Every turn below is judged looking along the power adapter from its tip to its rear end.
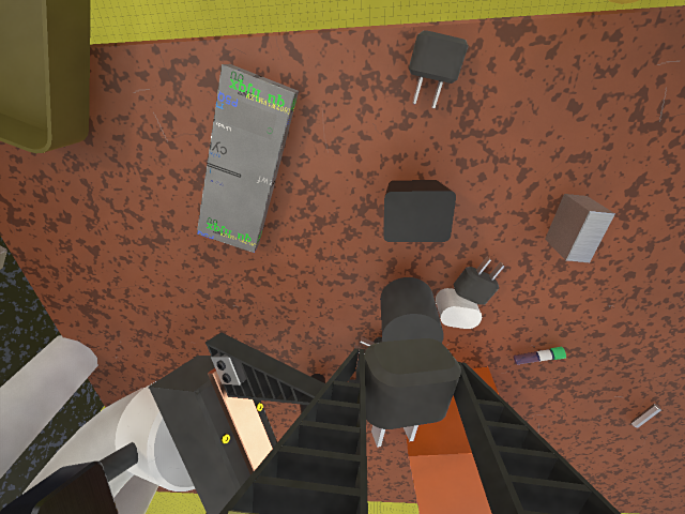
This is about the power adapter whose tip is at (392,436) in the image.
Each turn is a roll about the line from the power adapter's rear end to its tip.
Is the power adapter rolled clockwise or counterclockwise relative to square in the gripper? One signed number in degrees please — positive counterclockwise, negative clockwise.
-18
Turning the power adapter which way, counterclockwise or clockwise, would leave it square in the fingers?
Counterclockwise
